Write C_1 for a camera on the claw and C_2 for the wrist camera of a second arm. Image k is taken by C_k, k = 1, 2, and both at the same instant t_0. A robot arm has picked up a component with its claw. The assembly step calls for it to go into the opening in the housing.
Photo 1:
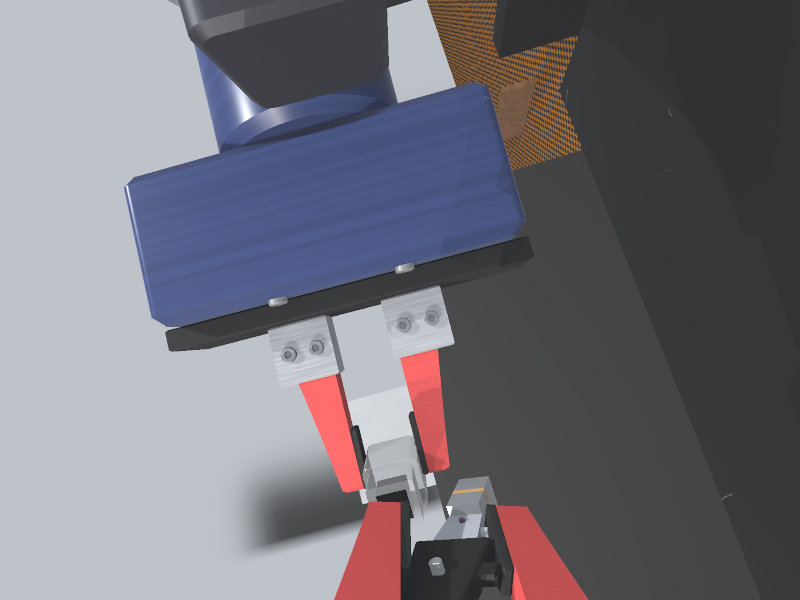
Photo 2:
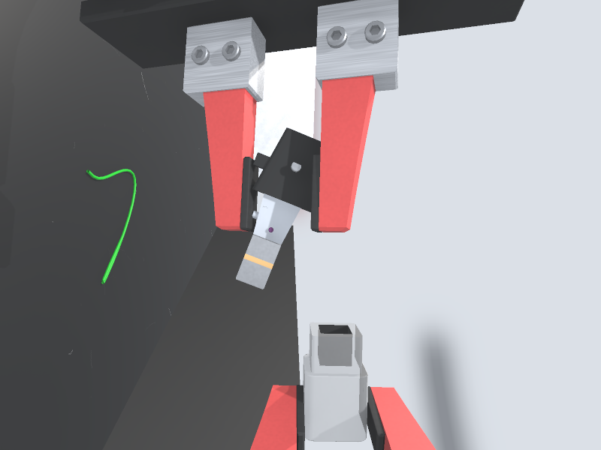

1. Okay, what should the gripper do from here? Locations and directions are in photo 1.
Tilt the component's back end 20 degrees right, pivoting on its tip. Twist it 3 degrees clockwise, as seen from its back end. Shift the component 20 mm left and 9 mm to the far side. Then guide it straight in.

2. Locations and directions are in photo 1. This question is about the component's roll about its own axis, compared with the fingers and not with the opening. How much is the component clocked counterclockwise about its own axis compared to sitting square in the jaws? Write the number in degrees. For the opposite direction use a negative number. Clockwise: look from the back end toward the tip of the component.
21
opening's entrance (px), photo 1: [394, 507]
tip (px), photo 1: [478, 491]
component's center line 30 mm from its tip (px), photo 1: [439, 591]
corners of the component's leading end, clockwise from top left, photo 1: [459, 478], [489, 475], [498, 504], [468, 507]
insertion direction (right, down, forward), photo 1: [0.02, -0.12, 0.99]
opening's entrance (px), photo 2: [334, 329]
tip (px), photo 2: [250, 281]
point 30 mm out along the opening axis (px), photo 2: [337, 209]
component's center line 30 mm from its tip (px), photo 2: [297, 162]
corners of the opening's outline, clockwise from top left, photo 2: [318, 324], [347, 325], [352, 334], [320, 333]
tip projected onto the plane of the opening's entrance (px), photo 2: [249, 334]
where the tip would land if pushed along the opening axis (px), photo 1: [471, 465]
